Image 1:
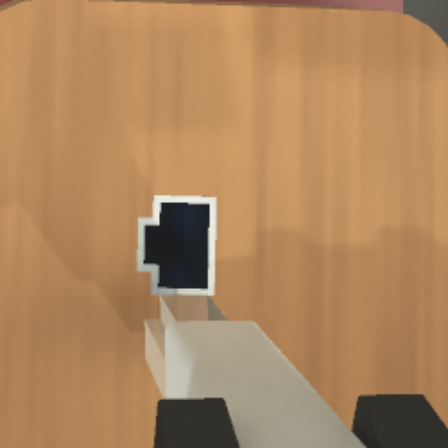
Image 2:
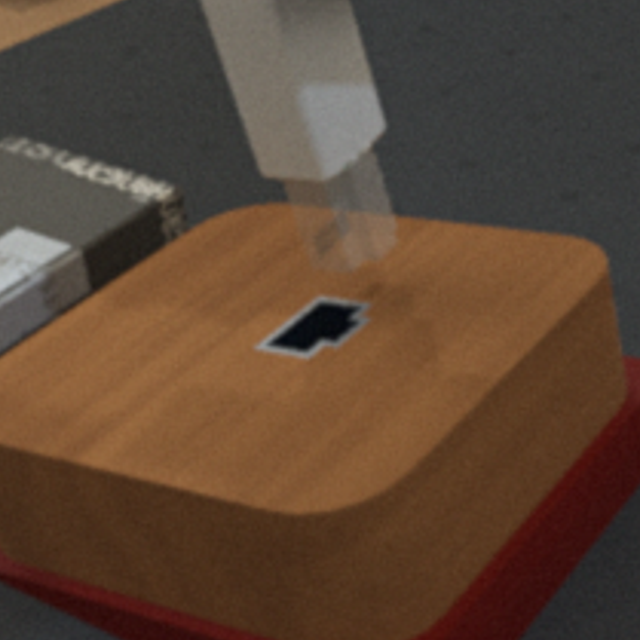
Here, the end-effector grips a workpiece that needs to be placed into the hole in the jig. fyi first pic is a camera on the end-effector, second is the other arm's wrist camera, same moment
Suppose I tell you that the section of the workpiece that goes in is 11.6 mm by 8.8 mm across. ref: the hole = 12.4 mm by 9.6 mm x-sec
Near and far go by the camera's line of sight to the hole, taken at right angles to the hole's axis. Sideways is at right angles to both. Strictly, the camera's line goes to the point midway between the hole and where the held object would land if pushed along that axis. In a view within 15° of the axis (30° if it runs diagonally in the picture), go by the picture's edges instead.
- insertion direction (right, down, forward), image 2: [0.15, 0.86, 0.50]
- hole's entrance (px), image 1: x=183, y=245
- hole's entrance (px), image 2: x=314, y=326
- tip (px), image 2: x=355, y=249
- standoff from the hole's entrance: 6.5 mm
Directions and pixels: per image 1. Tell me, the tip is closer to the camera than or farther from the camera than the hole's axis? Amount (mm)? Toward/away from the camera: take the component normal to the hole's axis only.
8.1 mm farther
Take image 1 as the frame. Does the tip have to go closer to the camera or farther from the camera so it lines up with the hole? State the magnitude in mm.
8.1 mm closer
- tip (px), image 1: x=184, y=337
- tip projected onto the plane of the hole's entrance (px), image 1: x=174, y=317
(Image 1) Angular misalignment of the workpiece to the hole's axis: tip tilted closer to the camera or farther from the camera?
farther
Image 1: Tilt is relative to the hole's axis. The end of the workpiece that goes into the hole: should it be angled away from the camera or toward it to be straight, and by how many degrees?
Toward the camera, 4°
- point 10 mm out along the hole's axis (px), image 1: x=201, y=271
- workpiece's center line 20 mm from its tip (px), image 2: x=314, y=119
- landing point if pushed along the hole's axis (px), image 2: x=366, y=290
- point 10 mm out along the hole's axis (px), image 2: x=296, y=261
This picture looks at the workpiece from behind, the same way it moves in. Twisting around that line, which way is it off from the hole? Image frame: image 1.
Counterclockwise.
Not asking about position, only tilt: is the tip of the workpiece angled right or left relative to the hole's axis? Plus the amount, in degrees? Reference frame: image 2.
3° right
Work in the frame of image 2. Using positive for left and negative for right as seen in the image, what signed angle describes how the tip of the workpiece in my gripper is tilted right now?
-3°
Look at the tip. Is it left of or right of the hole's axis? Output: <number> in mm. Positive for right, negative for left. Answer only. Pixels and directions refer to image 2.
8.0
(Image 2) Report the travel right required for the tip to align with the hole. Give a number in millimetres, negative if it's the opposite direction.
-8.0
